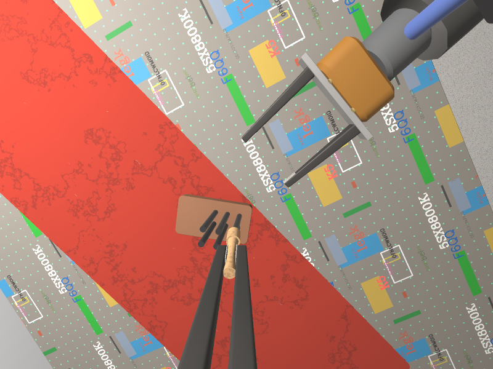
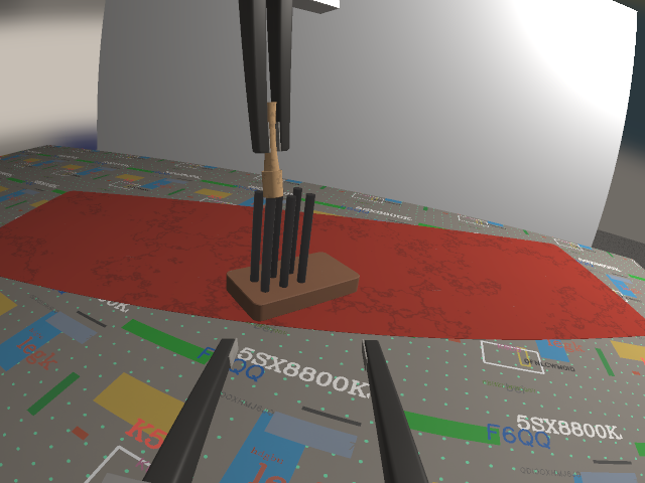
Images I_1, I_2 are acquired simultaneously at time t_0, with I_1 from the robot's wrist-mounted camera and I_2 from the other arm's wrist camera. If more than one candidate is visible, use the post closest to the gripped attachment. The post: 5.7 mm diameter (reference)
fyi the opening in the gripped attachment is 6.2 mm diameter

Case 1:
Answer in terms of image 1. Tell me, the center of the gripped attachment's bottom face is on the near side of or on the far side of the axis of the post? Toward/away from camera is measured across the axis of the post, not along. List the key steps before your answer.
Image 1: leading end at (234, 232), post at (234, 234)
Image 2: leading end at (273, 196), post at (271, 198)
Let g be the gap along the axis, d the offset away from image 1's camera, and s the offset to the right in image 1
s ≈ -0.5 mm
In image 1 it looks -1.2 mm out along the axis: 0.35 g + 0.94 d = -1.2
In image 2 it looks 1.1 mm out along the axis: 0.96 g + 0.26 d - 0.11 s = 1.1
Solving: g = 1.6 mm, d = -1.9 mm
Answer: Near side
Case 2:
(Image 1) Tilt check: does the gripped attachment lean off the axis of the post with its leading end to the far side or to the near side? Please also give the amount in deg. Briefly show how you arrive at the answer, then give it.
If it were straight, the gripped attachment would be seen about 20° from end-on
It's seen about 29° from end-on
Its tail end leans 29 - 20 = 9° to the far side, so its leading end points to the near side
Answer: 9° to the near side
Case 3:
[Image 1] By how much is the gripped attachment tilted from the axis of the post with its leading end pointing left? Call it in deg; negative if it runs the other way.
5
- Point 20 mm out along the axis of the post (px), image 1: (231, 243)
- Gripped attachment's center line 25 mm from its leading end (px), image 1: (232, 249)
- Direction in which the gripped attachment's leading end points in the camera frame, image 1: [0.00, -0.29, 0.96]
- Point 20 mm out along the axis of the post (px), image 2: (273, 163)
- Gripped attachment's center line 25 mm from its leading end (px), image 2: (270, 151)
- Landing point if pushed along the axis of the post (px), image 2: (273, 199)
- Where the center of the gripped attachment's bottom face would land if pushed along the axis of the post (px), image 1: (234, 232)
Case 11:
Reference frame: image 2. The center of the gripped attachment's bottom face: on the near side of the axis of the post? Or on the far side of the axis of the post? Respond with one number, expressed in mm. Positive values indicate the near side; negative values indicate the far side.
1.6
